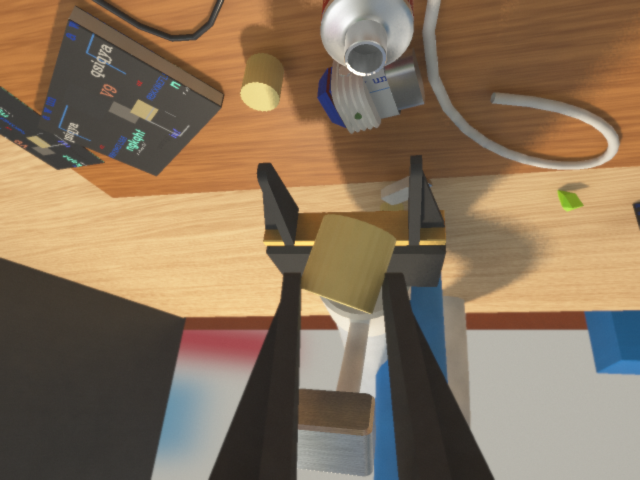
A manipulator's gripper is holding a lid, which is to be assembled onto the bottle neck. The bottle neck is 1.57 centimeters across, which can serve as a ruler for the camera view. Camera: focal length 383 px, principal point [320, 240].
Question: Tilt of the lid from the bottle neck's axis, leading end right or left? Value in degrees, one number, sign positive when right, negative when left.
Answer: 16.4

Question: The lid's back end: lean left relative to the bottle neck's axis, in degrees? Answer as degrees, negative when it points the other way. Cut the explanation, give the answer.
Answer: 16.4

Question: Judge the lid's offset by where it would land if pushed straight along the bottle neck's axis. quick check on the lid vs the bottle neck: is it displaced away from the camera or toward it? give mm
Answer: toward the camera, 4.3 mm

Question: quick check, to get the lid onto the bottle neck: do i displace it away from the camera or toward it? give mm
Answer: away from the camera, 4.3 mm

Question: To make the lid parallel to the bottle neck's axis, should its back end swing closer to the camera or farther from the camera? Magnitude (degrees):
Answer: 12.9° closer

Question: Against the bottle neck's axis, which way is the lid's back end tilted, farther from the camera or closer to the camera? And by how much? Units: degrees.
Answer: 12.9° farther

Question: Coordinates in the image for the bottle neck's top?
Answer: [365, 59]

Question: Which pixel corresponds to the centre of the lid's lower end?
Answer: [359, 229]

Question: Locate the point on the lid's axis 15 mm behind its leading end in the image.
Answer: [342, 279]

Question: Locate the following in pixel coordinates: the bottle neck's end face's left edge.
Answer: [343, 59]

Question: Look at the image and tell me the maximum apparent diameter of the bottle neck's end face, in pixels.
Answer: 43

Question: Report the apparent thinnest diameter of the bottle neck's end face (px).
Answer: 35

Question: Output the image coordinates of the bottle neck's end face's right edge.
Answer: [386, 59]

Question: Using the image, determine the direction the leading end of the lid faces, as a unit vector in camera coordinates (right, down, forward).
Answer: [0.34, -0.93, 0.15]

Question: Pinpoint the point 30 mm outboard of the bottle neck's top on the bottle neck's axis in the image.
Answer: [362, 124]

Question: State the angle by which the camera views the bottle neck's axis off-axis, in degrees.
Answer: 41.2

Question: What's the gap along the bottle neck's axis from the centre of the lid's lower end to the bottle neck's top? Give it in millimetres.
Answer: 71.1 mm

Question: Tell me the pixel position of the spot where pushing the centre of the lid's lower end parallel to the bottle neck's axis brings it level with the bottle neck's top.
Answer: [366, 49]

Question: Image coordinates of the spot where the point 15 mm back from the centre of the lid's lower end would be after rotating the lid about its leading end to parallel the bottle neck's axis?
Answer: [357, 279]

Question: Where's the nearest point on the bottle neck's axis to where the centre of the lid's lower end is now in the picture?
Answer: [358, 235]
